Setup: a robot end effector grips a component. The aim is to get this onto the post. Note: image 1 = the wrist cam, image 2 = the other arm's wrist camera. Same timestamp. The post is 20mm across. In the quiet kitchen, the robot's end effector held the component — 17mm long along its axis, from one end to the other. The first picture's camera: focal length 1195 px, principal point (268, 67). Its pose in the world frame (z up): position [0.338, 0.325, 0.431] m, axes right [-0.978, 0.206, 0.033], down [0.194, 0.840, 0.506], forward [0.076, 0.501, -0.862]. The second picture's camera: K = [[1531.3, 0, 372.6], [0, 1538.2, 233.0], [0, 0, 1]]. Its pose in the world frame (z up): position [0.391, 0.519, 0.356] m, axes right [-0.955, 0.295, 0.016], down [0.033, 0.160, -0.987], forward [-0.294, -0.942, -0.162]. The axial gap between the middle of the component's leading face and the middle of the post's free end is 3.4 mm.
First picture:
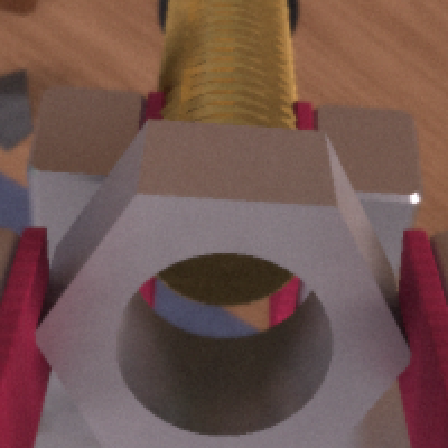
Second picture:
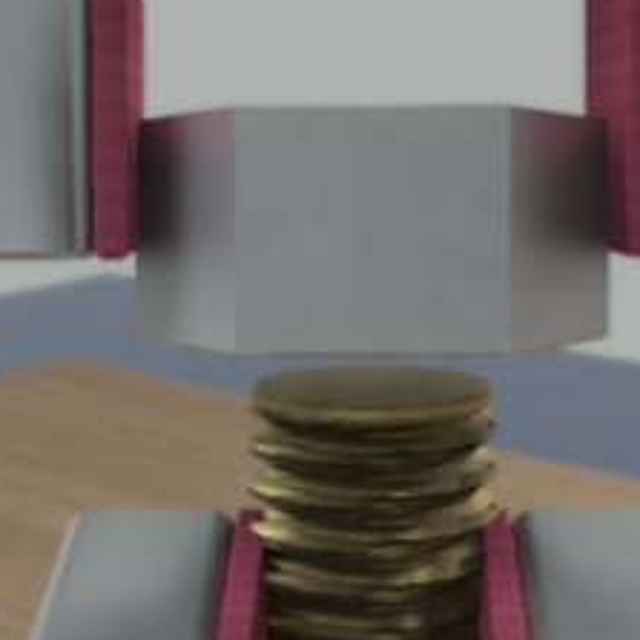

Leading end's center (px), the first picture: (225, 256)
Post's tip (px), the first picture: (225, 239)
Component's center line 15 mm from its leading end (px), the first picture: (224, 335)
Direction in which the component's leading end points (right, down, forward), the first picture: [-0.03, -0.37, 0.93]
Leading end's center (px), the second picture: (372, 339)
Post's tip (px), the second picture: (372, 382)
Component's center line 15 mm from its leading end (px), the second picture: (372, 145)
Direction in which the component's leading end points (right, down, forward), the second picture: [0.00, 1.00, 0.01]
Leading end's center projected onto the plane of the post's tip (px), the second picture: (372, 382)
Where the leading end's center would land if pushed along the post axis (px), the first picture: (225, 239)

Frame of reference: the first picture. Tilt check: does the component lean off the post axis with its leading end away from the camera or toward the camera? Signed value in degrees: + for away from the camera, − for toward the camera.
3.2

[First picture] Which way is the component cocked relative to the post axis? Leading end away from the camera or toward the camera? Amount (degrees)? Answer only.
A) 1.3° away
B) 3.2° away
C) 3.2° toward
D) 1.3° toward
B

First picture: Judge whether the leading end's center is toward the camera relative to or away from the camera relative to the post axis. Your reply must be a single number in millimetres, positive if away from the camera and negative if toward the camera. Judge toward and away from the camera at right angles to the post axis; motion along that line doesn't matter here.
0.0
